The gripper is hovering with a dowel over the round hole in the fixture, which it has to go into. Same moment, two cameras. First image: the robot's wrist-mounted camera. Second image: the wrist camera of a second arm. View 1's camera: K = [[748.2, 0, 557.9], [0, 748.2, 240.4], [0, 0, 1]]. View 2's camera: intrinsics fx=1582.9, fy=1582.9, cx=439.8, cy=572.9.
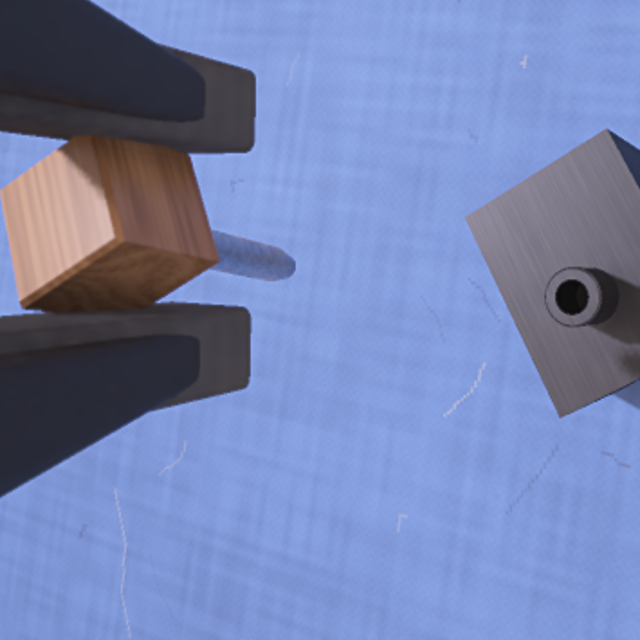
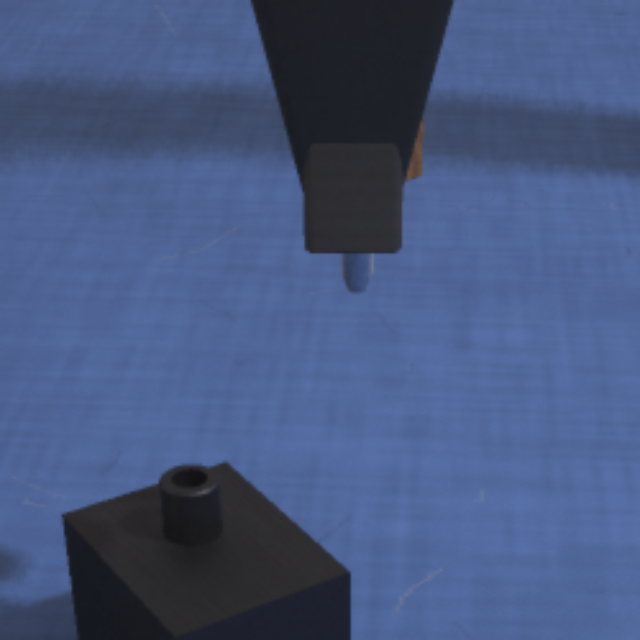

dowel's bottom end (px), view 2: [356, 287]
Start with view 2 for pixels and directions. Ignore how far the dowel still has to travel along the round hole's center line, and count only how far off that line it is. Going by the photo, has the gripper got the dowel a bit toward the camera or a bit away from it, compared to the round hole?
A bit toward the camera, 4 mm.
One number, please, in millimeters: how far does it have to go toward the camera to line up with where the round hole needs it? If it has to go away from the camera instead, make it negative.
-4 mm
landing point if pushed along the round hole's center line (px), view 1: [426, 271]
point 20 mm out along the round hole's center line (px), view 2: [181, 370]
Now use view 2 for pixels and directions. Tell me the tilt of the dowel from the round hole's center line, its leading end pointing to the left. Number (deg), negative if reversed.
0
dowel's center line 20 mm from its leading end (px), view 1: [160, 237]
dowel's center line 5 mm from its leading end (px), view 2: [356, 259]
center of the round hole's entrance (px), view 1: [572, 297]
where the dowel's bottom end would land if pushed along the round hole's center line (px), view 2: [357, 484]
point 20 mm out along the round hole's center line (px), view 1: [522, 299]
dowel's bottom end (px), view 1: [286, 267]
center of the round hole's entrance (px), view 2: [189, 478]
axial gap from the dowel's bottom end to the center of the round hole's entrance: 35 mm
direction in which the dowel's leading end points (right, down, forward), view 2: [-0.04, 0.73, 0.68]
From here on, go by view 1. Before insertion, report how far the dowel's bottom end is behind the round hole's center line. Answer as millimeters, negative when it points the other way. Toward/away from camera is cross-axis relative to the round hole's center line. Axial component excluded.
27
